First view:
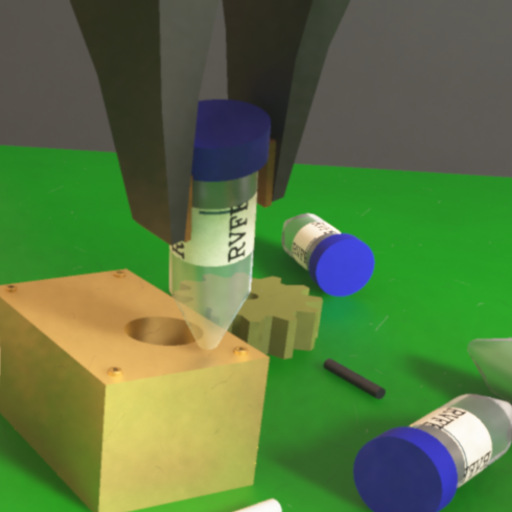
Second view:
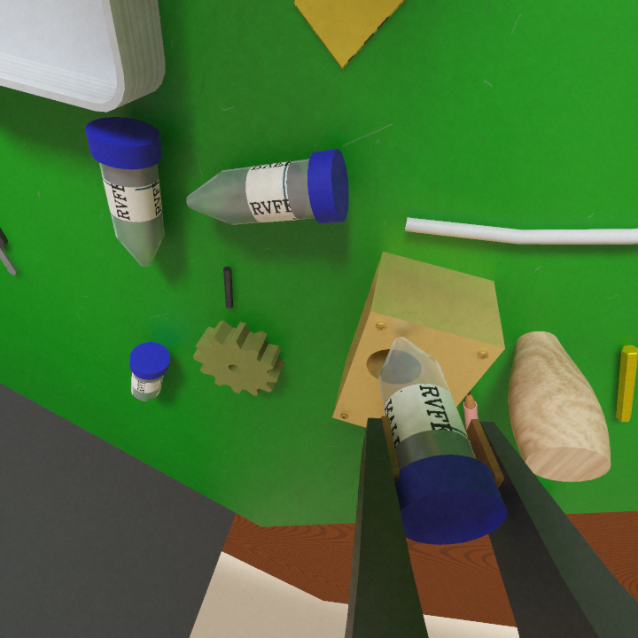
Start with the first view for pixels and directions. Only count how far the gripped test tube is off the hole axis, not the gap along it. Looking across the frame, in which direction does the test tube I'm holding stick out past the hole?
To the right.
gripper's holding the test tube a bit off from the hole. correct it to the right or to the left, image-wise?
to the left
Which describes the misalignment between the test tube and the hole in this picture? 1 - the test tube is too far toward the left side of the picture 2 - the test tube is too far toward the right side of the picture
2
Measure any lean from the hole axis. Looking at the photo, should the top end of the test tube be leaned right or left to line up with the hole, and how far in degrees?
Right, 3°
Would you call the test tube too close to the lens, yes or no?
Yes
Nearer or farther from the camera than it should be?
nearer
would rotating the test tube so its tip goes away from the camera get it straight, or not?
no
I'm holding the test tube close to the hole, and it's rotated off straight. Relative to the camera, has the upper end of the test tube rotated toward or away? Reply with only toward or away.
toward
